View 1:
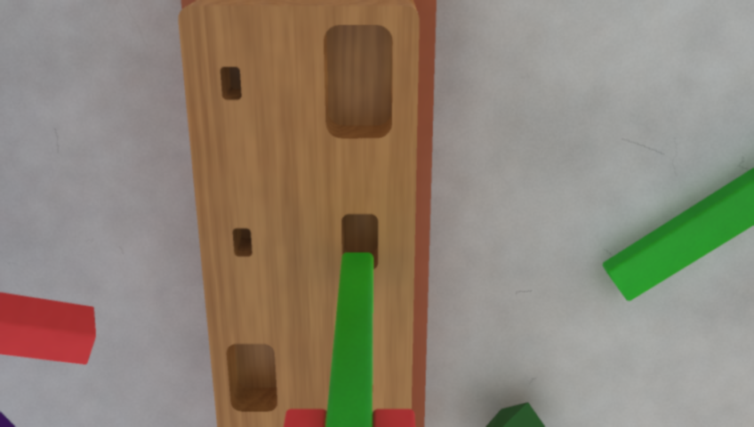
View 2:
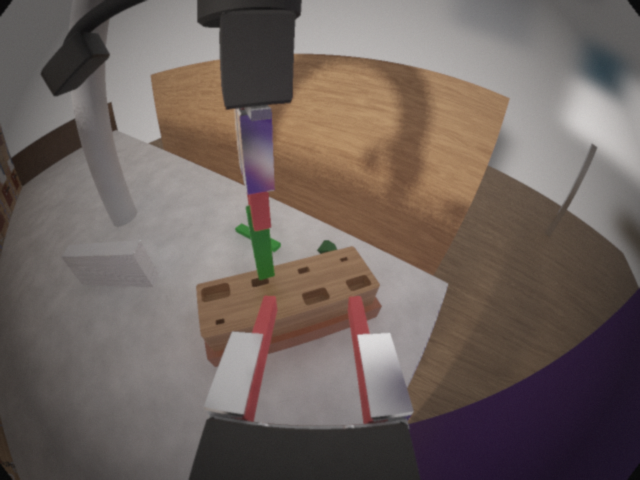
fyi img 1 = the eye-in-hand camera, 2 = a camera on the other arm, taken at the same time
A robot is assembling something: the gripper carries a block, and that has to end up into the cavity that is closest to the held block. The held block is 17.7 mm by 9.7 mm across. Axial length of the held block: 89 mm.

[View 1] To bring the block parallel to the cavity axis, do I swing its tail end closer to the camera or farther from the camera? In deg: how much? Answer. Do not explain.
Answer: 0°
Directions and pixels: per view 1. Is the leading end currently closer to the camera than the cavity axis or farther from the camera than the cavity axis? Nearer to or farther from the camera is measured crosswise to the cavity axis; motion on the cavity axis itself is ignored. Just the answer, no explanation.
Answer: farther
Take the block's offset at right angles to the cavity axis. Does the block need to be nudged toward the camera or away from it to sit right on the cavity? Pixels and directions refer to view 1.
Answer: Toward it
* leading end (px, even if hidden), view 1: (357, 277)
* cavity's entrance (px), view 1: (360, 242)
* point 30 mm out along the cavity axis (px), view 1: (358, 286)
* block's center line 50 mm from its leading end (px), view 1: (353, 366)
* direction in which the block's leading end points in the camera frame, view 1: [0.00, -0.38, 0.92]
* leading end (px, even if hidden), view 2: (266, 275)
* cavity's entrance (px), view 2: (259, 281)
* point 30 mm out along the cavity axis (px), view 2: (256, 263)
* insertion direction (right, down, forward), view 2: [-0.06, 0.73, 0.68]
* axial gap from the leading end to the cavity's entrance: 8.4 mm
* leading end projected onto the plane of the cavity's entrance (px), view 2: (267, 280)
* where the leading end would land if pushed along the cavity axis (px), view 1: (358, 265)
